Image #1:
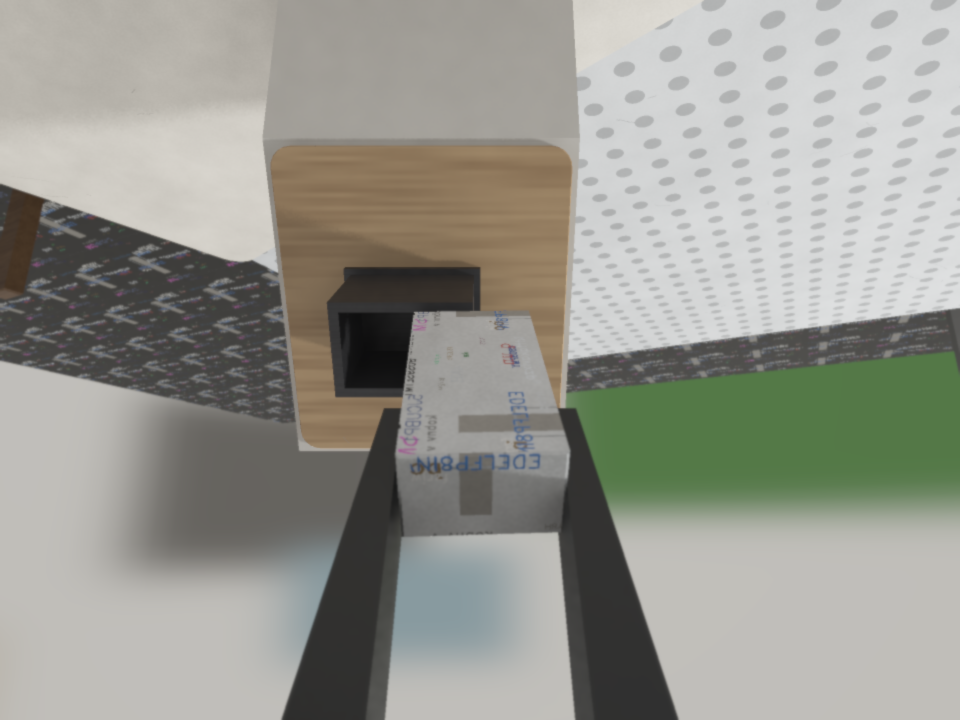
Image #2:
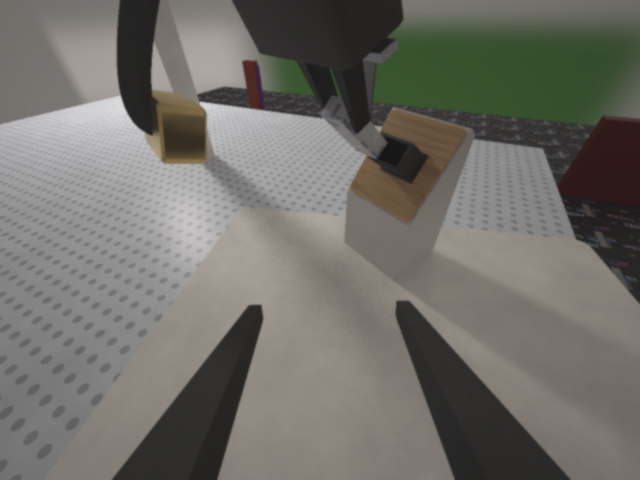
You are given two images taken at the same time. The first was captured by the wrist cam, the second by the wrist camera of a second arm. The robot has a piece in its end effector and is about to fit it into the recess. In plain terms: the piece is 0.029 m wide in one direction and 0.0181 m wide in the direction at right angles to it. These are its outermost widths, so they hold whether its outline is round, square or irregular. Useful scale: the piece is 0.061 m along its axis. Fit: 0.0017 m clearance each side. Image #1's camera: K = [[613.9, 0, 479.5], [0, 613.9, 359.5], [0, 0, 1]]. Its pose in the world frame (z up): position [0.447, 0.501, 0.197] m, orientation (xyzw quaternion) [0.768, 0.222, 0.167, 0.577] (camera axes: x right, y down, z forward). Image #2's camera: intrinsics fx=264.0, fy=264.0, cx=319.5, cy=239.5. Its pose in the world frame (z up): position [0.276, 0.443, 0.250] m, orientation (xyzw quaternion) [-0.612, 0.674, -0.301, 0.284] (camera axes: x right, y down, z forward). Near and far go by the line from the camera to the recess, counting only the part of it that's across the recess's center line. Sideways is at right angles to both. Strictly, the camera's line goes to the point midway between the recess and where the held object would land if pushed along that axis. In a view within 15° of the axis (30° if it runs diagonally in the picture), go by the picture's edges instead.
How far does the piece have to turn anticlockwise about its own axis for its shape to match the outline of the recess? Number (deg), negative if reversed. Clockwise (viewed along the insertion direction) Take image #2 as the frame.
0.0
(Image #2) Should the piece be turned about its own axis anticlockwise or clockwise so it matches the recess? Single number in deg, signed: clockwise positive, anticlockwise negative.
0.0
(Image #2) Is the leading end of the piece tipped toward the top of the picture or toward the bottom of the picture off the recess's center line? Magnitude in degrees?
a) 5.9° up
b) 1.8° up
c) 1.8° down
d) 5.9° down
d
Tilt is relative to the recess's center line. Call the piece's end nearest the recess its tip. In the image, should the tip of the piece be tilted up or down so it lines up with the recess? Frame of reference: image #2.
up
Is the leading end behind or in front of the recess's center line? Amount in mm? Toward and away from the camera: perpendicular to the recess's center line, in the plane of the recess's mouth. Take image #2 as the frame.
Behind, 17.4 mm
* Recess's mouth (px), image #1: [402, 351]
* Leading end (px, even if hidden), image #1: [471, 342]
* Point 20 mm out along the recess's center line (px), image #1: [392, 380]
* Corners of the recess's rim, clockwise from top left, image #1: [338, 312], [462, 312], [463, 388], [344, 388]
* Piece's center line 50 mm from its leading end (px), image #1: [480, 458]
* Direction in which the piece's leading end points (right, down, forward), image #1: [-0.04, -0.46, 0.89]
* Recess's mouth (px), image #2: [389, 150]
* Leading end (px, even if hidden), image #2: [371, 146]
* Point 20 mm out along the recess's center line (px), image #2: [379, 142]
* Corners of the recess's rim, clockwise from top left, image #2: [382, 135], [409, 145], [396, 167], [370, 155]
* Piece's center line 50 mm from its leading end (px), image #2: [343, 116]
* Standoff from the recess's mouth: 3.0 mm
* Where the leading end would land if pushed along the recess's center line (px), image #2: [372, 148]
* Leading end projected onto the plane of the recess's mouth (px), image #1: [471, 338]
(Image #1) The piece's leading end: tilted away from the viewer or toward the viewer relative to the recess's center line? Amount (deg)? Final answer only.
Toward, 6.0°
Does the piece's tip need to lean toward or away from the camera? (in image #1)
It needs to lean away from the camera.
